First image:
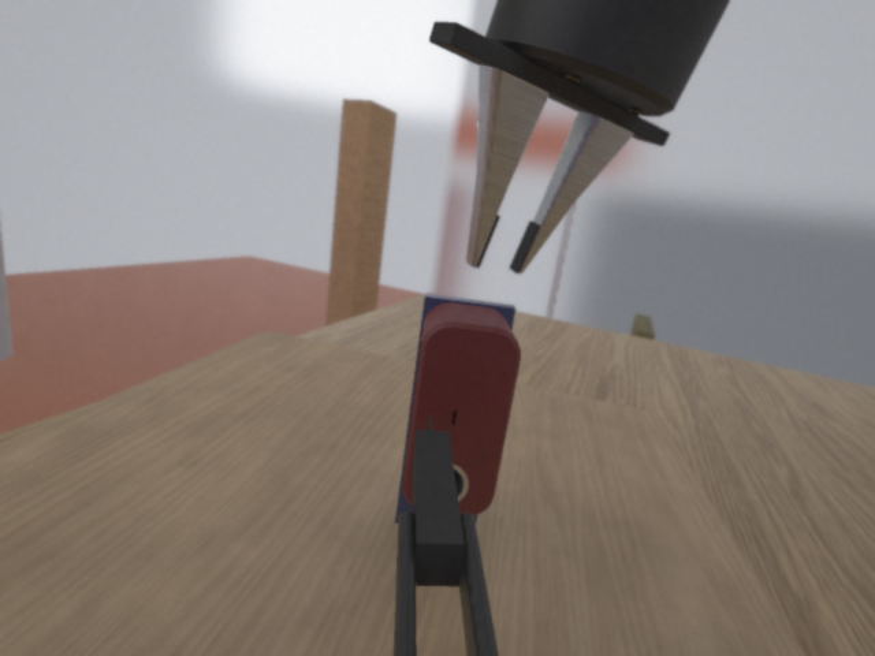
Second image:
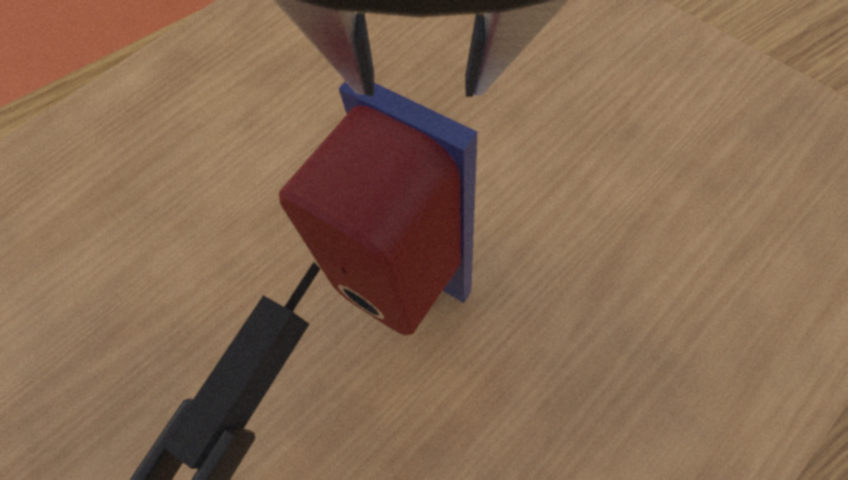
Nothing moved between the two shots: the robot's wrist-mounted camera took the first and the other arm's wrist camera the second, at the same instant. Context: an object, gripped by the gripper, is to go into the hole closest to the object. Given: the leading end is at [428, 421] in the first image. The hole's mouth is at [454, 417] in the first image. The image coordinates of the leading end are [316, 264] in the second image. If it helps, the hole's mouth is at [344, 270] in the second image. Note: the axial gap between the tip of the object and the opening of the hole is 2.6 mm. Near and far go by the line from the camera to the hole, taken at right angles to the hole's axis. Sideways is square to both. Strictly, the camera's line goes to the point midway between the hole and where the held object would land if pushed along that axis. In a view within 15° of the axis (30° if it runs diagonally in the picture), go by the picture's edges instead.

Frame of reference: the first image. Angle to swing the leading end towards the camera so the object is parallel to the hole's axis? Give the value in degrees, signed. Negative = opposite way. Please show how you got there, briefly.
Leading end at [428, 421]
50 mm back along its center line: [435, 522]
If it were straight, that would be at [424, 509]
The difference has a component of 12.9 px away from the camera
At about 3.18 px/mm, that's 12.9 / 3.18 = 4.1 mm
Its rear end leans asin(4.1 / 50) = 5° that way, so its leading end points towards the camera
=> -5
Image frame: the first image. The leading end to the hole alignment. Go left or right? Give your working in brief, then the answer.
Leading end at [428, 421], hole at [454, 417]
Gap along the axis ≈ 2.6 mm
Pushed straight in, it lands at [428, 418]
Its miss has a component of 25.0 px left
Scale that way ≈ 2.62 px/mm
Offset = 25.0 / 2.62 = 9.5 mm
=> Right
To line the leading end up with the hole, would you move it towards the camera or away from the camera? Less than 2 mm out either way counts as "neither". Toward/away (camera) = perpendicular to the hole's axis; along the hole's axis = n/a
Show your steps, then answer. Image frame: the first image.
The first image: leading end at [428, 421], hole at [454, 417]
The second image: leading end at [316, 264], hole at [344, 270]
Let g be the gap along the axis, d the offset away from the first image's camera, and s the offset to the right in the first image
s ≈ -9.5 mm
In the first image it looks 1.0 mm out along the axis: 0.45 g + 0.89 d + 0.05 s = 1.0
In the second image it looks 3.6 mm out along the axis: 0.98 g + 0.17 d - 0.1 s = 3.6
Solving: g = 2.6 mm, d = 0.3 mm
=> neither
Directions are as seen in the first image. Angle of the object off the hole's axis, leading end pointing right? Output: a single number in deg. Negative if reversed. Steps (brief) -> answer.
Leading end at [428, 421]
50 mm back along its center line: [435, 522]
If it were straight, that would be at [424, 509]
The difference has a component of 10.8 px right
At about 3.7 px/mm, that's 10.8 / 3.7 = 2.9 mm
Its rear end leans asin(2.9 / 50) = 3° that way, so its leading end points left
=> -3
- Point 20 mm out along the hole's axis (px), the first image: [455, 445]
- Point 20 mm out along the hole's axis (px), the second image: [302, 324]
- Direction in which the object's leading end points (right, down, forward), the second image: [0.49, -0.83, 0.29]
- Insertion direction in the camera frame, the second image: [0.55, -0.77, 0.33]
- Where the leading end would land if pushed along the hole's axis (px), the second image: [321, 258]
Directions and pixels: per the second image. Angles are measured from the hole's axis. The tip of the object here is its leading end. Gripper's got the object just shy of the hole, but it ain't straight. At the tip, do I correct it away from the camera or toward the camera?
Away
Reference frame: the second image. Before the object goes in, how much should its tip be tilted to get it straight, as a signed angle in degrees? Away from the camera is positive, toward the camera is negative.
+2°
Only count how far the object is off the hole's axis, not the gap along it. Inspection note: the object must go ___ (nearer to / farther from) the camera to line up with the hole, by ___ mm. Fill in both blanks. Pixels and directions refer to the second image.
Nearer to, 5.5 mm
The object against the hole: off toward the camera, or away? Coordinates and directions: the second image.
away
